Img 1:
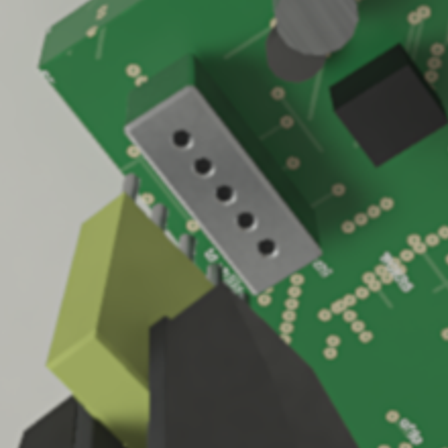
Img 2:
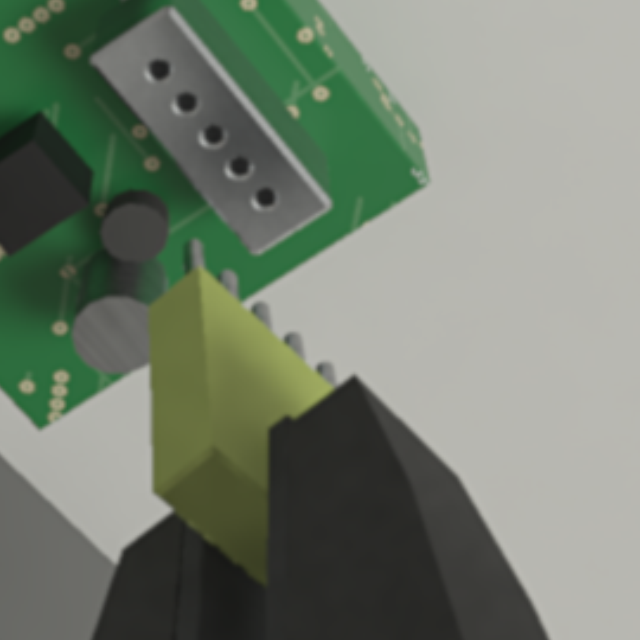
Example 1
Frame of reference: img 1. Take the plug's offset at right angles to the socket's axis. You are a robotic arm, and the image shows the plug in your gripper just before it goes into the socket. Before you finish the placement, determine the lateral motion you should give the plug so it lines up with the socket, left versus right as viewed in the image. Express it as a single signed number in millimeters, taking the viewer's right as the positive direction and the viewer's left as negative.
+3.3 mm
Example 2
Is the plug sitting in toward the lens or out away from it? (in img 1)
in
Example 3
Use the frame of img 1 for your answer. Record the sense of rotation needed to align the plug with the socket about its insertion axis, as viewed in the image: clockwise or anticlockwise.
clockwise
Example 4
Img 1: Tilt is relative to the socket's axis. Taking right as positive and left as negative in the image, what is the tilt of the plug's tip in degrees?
4°
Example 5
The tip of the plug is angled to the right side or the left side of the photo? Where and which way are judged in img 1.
It is angled to the right side.
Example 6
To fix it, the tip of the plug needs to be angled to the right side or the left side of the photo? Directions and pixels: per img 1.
It needs to be angled to the left side.
